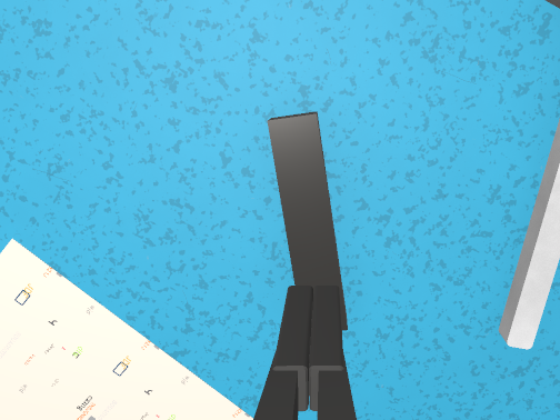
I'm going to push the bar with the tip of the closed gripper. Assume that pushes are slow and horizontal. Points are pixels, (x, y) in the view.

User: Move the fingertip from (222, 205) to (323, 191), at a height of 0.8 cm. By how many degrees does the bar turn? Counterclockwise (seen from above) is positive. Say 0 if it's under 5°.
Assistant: -27

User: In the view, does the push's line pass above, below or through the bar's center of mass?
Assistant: Above it

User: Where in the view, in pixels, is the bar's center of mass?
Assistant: (310, 225)
